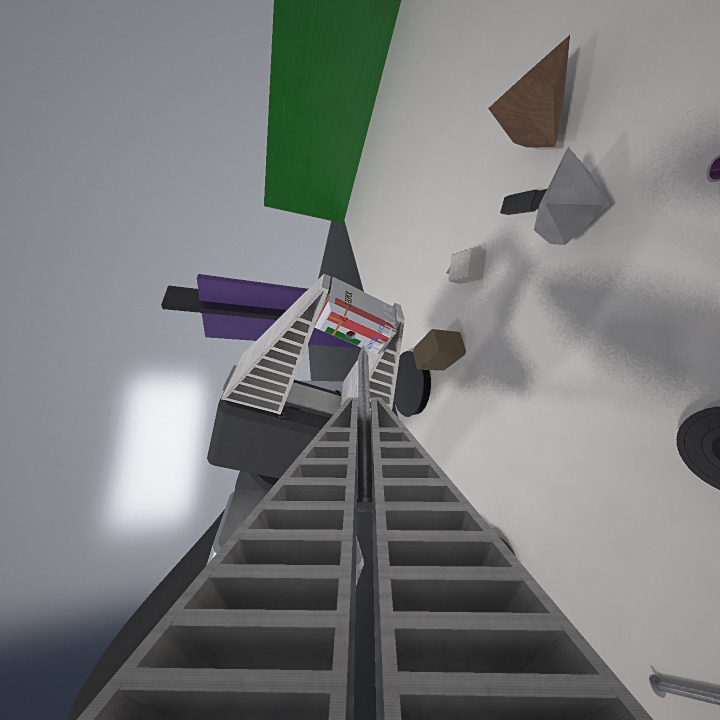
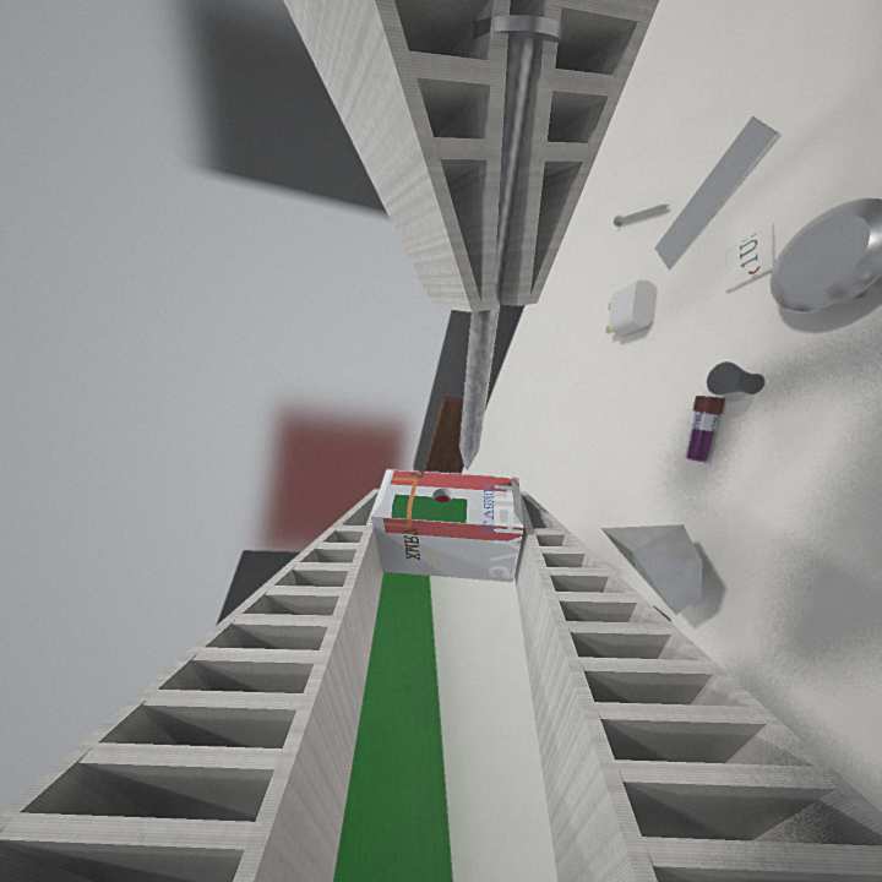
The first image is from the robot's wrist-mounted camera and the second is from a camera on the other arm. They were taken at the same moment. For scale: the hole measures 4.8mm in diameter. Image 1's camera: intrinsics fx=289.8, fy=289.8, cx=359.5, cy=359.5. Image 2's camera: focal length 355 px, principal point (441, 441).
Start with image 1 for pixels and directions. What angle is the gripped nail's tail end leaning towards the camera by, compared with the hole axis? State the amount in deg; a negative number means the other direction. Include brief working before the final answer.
If it were straight, the gripped nail would be seen about 41° from end-on
It's seen about 45° from end-on
Its tail end leans 45 - 41 = 4° further from the camera, so its tip points nearer to the camera
Answer: -4

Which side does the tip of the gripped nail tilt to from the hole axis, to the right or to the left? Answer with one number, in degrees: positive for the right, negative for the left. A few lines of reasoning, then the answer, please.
Tip at (363, 345)
50 mm back along its center line: (364, 453)
If it were straight, that would be at (360, 448)
The difference has a component of 4.8 px to the right
At about 3.09 px/mm, that's 4.8 / 3.09 = 1.6 mm
Its tail end leans asin(1.6 / 50) = 2° that way, so its tip points to the left
Answer: -2

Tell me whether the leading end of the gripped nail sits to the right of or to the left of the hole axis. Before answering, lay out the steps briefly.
Tip at (363, 345), hole at (350, 335)
Gap along the axis ≈ 6.7 mm
Pushed straight in, it lands at (363, 336)
Its miss has a component of 12.6 px to the right
Scale that way ≈ 2.17 px/mm
Offset = 12.6 / 2.17 = 5.8 mm
Answer: right

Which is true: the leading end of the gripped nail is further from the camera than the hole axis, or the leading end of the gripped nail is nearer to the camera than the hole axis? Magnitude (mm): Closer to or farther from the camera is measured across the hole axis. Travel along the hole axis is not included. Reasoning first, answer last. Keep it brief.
Image 1: tip at (363, 345), hole at (350, 335)
Image 2: tip at (467, 469), hole at (442, 495)
Let g be the gap along the axis, d the offset away from image 1's camera, and s the offset to the right in image 1
s ≈ 5.8 mm
In image 1 it looks 4.4 mm out along the axis: 0.63 g + 0.78 d - 0.03 s = 4.4
In image 2 it looks 5.8 mm out along the axis: 0.7 g - 0.67 d + 0.24 s = 5.8
Solving: g = 6.7 mm, d = 0.4 mm
Answer: 0.4 mm further
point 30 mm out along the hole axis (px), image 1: (347, 384)
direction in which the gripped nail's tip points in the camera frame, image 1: [0.00, -0.74, 0.68]
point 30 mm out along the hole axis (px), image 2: (441, 380)
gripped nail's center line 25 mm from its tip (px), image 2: (478, 370)
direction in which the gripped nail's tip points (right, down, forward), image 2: [-0.04, 0.77, 0.64]
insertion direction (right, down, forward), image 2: [0.01, 0.80, 0.60]
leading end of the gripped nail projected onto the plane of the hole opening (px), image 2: (466, 490)

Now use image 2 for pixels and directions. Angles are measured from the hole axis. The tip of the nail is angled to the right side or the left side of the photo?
It is angled to the left side.

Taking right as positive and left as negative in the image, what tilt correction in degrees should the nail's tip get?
3°

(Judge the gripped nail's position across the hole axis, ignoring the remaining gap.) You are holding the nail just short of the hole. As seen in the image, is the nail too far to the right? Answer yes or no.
Yes

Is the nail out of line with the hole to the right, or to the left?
right
